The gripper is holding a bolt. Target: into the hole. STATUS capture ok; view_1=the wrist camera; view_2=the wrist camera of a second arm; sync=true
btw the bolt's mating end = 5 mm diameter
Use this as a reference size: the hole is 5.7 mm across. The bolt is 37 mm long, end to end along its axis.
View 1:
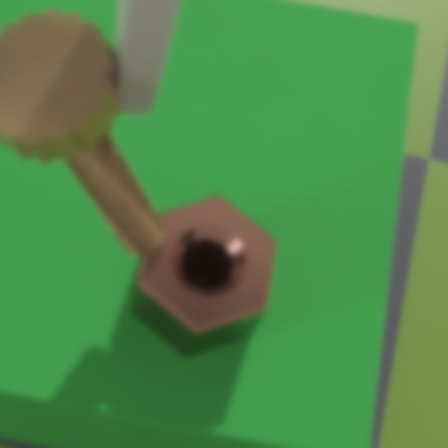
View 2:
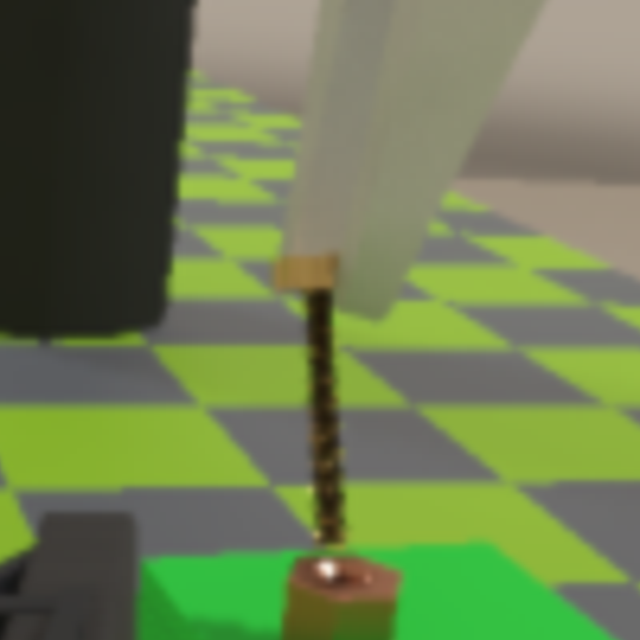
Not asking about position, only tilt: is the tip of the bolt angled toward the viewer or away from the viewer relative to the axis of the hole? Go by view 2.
Toward

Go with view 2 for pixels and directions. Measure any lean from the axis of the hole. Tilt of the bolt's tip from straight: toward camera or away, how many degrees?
Toward, 15°

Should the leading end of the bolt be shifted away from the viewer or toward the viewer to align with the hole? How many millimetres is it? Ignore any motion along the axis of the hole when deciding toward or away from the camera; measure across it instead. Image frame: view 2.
Toward, 6.9 mm
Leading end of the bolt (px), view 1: [144, 236]
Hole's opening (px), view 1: [208, 260]
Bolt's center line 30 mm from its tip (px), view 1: [66, 114]
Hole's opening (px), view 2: [345, 573]
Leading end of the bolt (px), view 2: [331, 545]
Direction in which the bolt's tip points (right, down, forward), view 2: [0.05, 0.99, -0.10]
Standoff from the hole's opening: 0.8 mm
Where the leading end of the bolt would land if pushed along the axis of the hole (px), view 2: [330, 551]
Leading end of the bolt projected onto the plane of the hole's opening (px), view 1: [143, 238]

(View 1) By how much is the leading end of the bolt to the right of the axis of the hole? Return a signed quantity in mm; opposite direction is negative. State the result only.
-7.3
